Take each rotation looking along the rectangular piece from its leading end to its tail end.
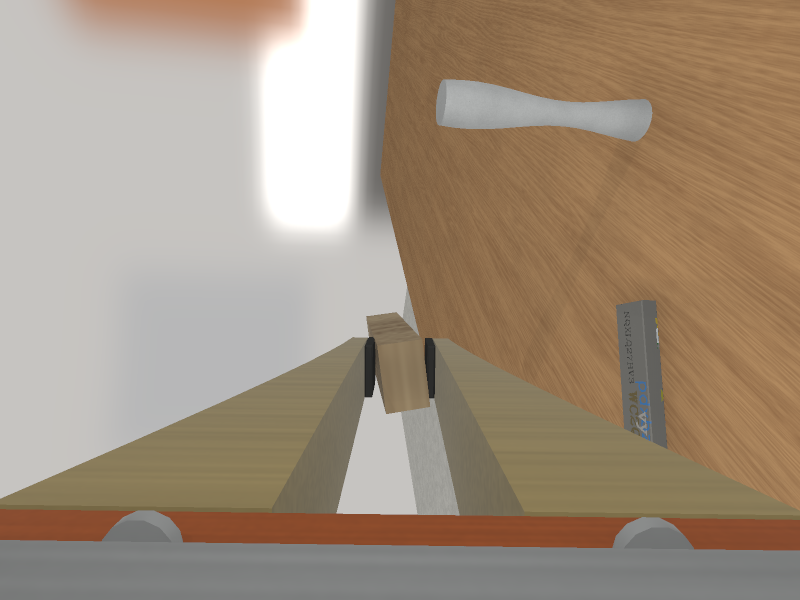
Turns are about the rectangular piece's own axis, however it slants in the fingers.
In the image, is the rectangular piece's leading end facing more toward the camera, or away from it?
away

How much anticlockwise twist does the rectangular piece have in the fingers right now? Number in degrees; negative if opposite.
-8
